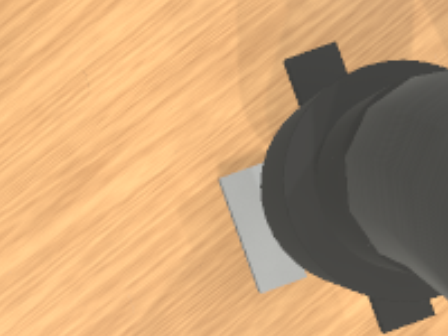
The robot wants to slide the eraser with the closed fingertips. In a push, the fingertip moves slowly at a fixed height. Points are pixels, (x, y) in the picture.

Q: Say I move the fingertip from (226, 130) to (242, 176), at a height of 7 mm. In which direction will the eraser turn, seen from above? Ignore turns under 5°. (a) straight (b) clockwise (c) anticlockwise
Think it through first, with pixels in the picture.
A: In the picture, it goes mostly down.
The center of mass is at (261, 227).
The push's line passes through the center of mass.
Pushing down, through the center of mass, slides it with almost no turn.
Answer: a
